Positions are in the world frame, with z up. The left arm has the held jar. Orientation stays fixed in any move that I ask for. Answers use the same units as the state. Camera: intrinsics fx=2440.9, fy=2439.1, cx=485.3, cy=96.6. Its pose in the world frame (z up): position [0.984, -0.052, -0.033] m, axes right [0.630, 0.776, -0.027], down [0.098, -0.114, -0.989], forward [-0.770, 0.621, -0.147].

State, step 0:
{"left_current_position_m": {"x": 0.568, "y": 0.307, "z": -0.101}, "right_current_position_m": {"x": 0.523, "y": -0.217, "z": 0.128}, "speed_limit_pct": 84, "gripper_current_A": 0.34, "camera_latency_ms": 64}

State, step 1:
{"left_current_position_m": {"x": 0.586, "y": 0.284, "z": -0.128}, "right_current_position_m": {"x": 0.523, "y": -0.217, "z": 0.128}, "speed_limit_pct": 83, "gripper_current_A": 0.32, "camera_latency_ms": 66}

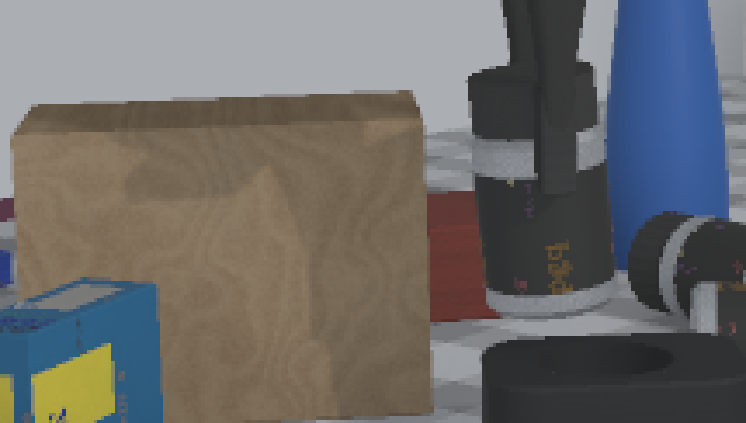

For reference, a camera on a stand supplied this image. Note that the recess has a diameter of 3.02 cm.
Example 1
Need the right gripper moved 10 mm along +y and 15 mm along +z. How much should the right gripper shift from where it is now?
{"x": 0.000, "y": 0.010, "z": 0.015}
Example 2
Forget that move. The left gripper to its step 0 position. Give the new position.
{"x": 0.568, "y": 0.307, "z": -0.101}
